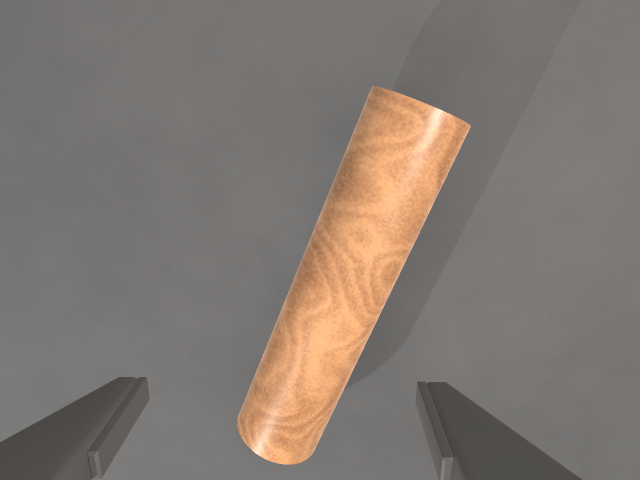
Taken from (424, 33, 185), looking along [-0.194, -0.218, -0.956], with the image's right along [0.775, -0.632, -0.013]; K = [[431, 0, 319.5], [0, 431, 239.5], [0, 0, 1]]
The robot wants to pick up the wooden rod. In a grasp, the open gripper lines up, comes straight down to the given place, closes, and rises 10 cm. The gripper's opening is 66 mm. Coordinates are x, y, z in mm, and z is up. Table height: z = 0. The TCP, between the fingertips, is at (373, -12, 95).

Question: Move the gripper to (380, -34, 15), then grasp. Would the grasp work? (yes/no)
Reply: yes
